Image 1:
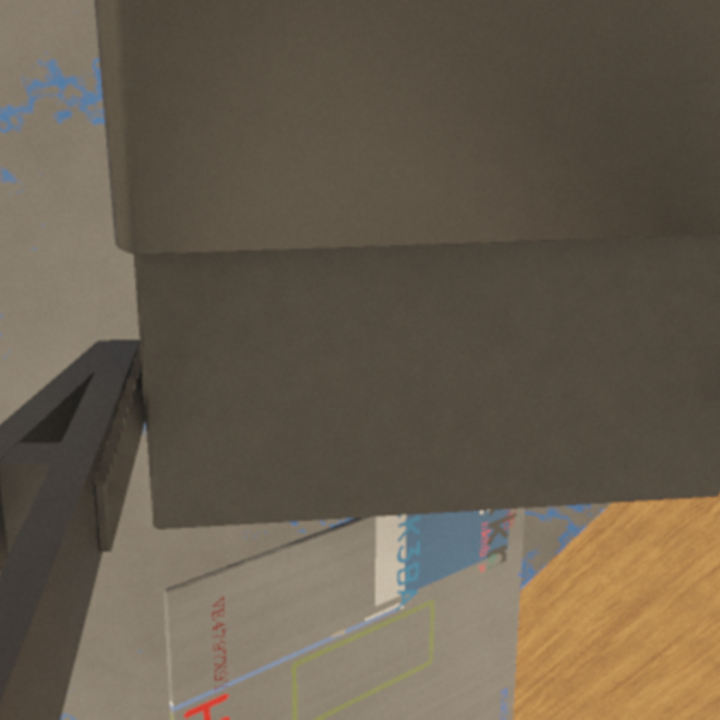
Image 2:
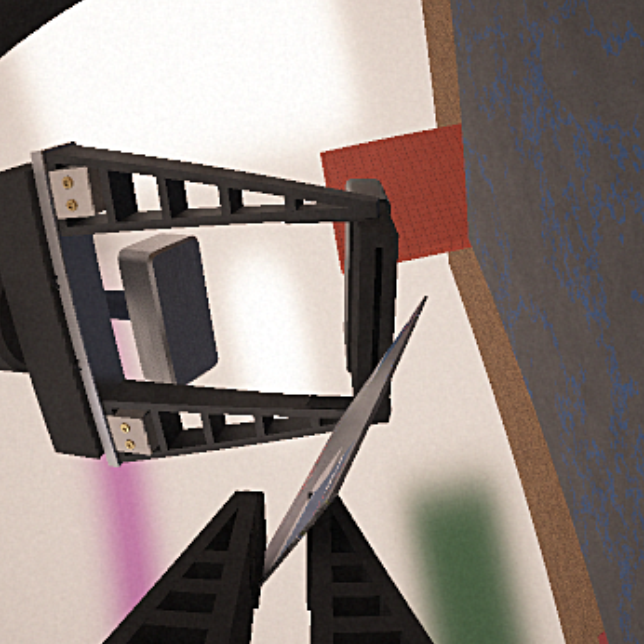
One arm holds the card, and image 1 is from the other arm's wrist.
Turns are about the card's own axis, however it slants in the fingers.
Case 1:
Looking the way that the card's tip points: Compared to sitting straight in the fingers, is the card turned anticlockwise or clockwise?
Clockwise
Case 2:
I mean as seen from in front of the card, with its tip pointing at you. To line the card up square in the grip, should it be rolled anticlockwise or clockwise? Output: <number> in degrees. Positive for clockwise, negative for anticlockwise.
+28
